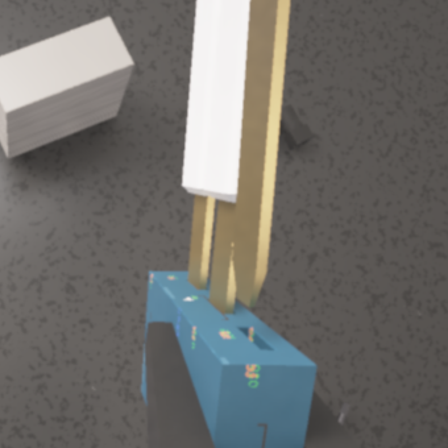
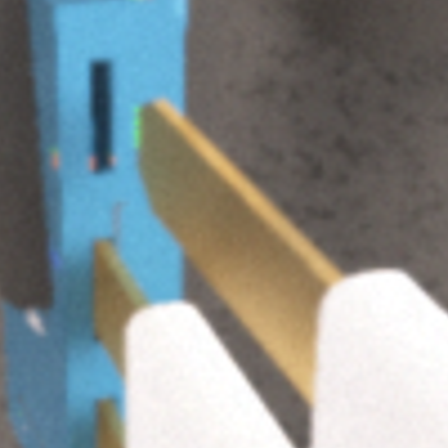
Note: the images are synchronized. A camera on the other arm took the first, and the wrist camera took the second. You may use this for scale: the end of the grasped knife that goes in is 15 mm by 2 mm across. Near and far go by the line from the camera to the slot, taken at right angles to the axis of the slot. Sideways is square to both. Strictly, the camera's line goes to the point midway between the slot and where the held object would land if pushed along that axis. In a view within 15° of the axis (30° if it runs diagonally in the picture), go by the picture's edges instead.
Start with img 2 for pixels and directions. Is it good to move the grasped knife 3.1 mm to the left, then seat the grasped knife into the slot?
No. Swing the grasped knife's back end 2° to the left, pivoting on its tip. Then make that move, and guide it straight in.
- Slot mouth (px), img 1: [254, 336]
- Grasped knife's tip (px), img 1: [245, 302]
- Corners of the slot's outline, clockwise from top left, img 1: [236, 325], [248, 325], [276, 349], [261, 349]
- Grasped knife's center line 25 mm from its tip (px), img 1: [254, 181]
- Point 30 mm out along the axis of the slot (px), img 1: [273, 195]
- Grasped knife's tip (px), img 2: [139, 135]
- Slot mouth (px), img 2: [101, 118]
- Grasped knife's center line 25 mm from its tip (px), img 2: [204, 206]
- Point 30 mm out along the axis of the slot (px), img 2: [164, 203]
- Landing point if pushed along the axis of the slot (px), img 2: [123, 115]
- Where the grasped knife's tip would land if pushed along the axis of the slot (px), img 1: [241, 336]
